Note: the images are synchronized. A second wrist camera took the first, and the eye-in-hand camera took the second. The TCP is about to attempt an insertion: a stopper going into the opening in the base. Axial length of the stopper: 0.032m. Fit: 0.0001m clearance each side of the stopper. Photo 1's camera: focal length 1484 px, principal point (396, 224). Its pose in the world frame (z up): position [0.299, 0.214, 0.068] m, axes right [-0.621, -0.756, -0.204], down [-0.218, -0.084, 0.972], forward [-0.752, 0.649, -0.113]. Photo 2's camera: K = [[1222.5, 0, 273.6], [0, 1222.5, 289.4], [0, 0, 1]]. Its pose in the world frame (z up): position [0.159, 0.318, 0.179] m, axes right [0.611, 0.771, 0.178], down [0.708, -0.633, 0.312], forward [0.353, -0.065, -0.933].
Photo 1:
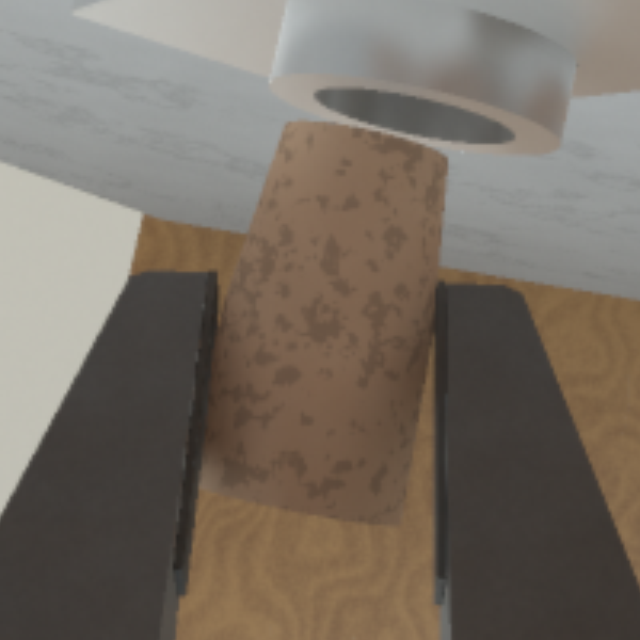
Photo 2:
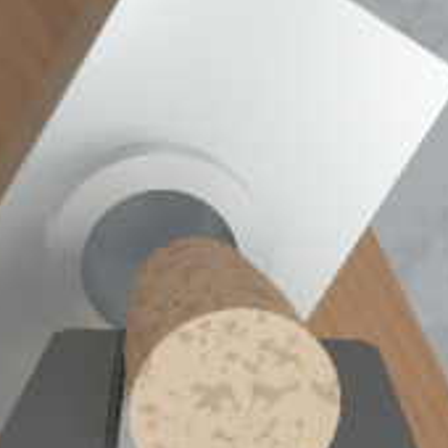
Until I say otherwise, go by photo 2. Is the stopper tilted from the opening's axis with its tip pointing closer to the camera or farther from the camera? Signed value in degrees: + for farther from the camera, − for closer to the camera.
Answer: 0
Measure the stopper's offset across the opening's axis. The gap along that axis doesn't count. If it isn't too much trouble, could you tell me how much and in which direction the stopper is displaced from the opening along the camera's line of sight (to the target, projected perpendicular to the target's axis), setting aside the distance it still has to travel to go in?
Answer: 3.8 mm away from the camera
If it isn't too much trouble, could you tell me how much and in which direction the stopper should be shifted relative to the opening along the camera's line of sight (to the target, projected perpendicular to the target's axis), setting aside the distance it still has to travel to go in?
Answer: 3.8 mm toward the camera
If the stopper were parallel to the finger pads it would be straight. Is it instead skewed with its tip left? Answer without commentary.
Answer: yes
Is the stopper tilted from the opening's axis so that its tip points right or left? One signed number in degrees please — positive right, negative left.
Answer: 0
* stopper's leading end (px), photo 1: (366, 143)
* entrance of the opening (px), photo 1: (414, 117)
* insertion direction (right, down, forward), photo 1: [0.20, -0.97, 0.11]
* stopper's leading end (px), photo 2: (195, 298)
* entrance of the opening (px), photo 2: (161, 266)
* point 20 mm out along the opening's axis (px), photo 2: (179, 325)
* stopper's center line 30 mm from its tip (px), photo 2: (233, 402)
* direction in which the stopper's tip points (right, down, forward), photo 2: [-0.18, -0.31, 0.93]
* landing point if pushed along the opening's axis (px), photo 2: (191, 288)
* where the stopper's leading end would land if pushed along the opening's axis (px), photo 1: (375, 103)
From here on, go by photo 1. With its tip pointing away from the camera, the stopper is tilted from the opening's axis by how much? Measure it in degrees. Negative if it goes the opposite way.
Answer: 0
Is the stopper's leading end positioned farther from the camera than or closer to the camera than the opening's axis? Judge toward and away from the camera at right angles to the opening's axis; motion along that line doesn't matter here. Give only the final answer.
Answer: closer
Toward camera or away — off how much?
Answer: 2.7 mm toward the camera.
